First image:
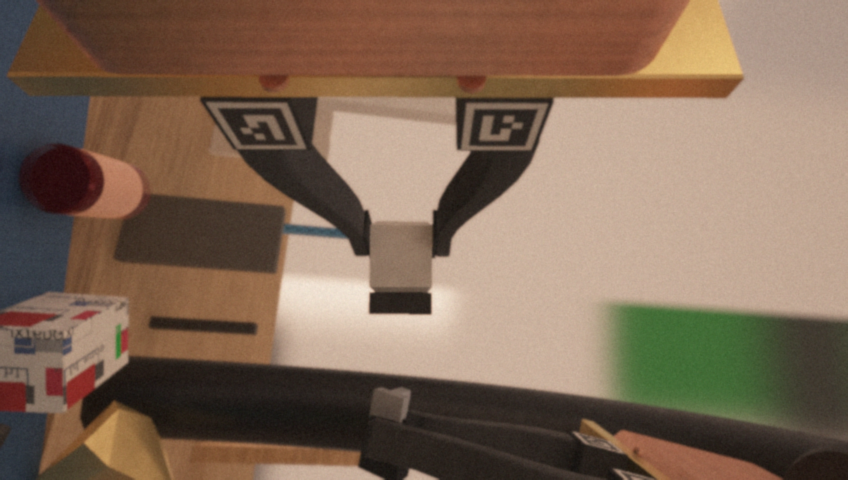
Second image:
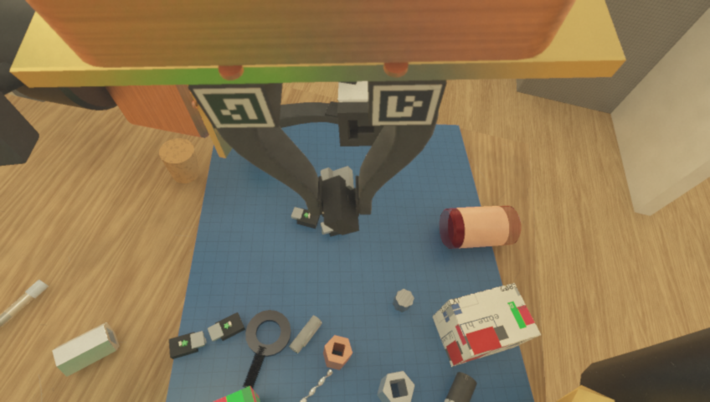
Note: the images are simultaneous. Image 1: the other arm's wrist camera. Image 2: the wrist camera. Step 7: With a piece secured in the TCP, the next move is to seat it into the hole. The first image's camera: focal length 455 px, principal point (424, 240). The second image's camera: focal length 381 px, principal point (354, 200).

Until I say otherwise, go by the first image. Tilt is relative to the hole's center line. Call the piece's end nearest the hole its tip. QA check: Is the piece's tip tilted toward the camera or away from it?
The tip is tilted 5° toward the camera.
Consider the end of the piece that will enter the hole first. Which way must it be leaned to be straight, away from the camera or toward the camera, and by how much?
Away from the camera, 5°
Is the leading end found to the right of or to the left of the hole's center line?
left
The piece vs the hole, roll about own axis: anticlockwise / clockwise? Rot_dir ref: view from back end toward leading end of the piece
anticlockwise
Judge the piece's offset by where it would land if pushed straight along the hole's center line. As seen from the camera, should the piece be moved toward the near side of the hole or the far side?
far
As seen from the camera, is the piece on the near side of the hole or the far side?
near
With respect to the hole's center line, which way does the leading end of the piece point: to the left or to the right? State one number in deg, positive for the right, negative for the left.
+10
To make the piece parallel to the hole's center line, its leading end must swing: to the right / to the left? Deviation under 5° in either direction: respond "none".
left
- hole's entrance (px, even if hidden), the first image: (401, 313)
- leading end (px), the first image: (397, 391)
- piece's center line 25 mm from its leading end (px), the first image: (384, 464)
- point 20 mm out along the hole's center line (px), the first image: (401, 368)
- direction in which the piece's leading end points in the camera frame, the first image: [0.18, -0.98, 0.06]
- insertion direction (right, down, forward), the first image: [0.01, -0.99, 0.13]
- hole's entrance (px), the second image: (361, 130)
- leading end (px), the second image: (338, 171)
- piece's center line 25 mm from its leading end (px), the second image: (341, 222)
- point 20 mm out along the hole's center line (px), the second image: (361, 160)
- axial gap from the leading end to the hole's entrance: 26.2 mm
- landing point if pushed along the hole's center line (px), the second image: (340, 131)
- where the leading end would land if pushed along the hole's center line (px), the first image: (398, 314)
